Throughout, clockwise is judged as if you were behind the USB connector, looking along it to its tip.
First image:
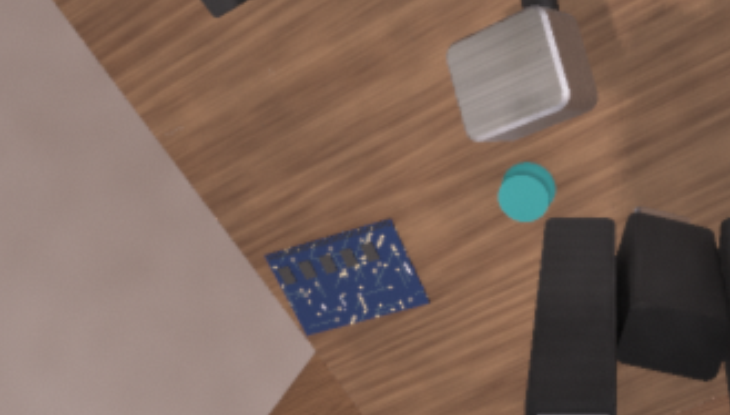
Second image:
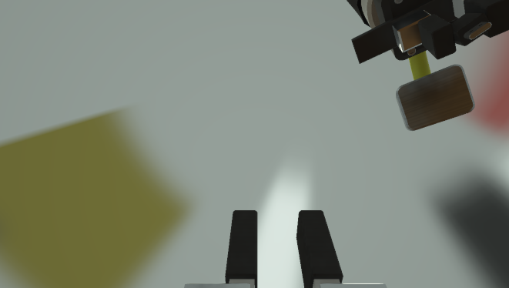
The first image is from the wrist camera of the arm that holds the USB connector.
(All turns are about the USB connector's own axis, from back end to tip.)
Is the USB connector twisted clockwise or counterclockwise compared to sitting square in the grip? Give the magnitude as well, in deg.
15° clockwise
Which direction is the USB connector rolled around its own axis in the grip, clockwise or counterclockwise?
Clockwise
